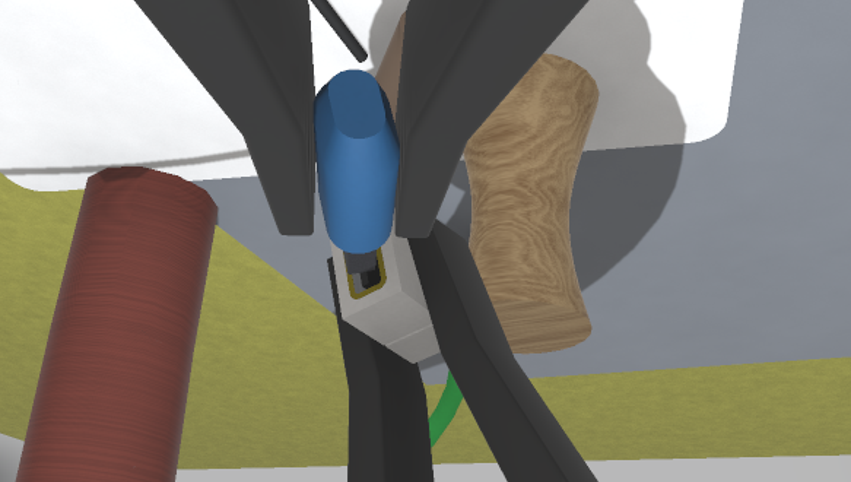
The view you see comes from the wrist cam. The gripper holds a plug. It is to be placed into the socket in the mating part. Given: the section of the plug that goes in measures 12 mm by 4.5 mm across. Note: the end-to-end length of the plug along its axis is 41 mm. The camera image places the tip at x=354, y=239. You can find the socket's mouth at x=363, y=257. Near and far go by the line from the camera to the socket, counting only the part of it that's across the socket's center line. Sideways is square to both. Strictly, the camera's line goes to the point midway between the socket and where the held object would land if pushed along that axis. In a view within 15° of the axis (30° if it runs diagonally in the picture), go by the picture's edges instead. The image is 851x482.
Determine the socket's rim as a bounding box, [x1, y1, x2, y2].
[345, 220, 381, 295]
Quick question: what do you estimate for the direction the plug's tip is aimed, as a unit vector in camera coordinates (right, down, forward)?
[-0.04, 0.34, 0.94]
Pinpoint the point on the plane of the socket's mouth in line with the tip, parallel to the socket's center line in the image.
x=371, y=252
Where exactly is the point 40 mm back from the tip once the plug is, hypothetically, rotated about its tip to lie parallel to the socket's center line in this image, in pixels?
x=181, y=105
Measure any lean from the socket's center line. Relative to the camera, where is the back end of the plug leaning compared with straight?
Toward the camera
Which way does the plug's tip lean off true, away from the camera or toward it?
Away
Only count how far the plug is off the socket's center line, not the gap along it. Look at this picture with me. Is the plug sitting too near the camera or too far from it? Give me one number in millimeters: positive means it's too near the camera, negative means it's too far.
+1.0 mm
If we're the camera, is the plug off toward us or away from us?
toward us
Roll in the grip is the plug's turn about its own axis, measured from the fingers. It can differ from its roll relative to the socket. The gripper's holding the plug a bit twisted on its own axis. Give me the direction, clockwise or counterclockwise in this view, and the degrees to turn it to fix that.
Clockwise, 13°
